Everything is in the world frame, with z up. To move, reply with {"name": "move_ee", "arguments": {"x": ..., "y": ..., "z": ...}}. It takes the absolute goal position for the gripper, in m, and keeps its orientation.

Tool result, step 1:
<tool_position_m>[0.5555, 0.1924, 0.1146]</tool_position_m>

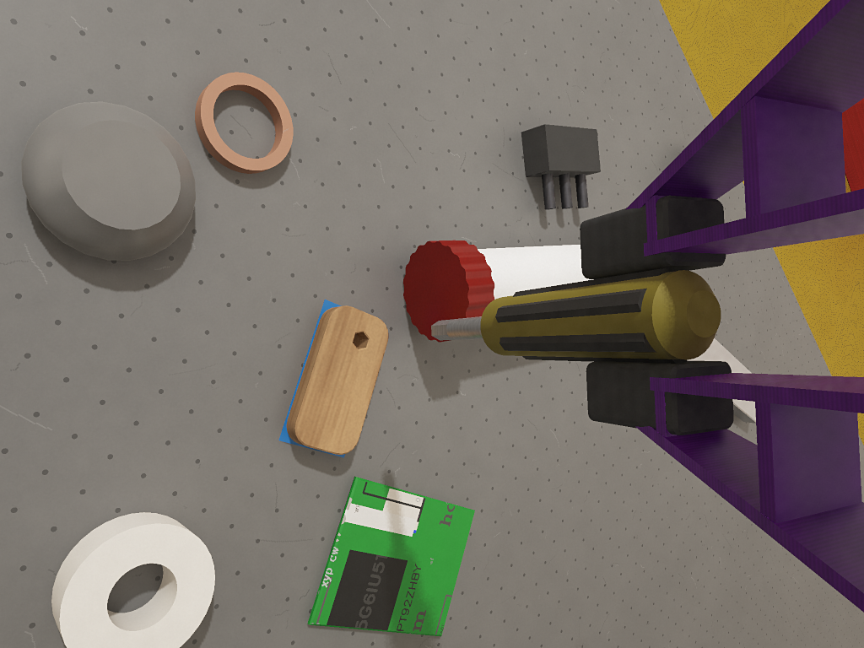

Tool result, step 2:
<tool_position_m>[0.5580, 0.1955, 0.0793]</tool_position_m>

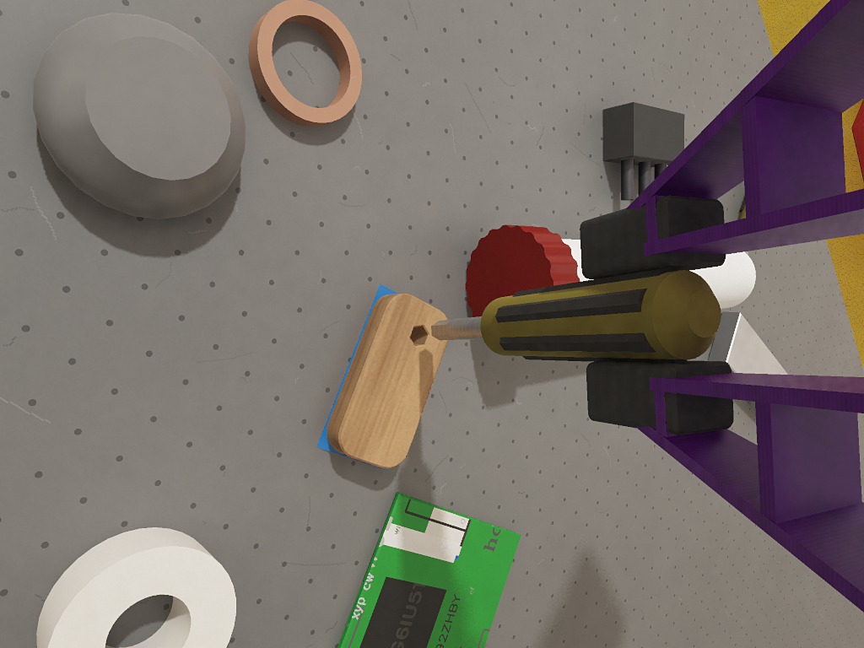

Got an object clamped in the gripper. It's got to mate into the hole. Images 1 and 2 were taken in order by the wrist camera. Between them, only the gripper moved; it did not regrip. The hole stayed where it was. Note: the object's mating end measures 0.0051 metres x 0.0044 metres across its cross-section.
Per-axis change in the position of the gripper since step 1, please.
[0.0025, 0.0031, -0.0353]
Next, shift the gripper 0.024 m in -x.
{"name": "move_ee", "arguments": {"x": 0.5340, "y": 0.1955, "z": 0.0793}}
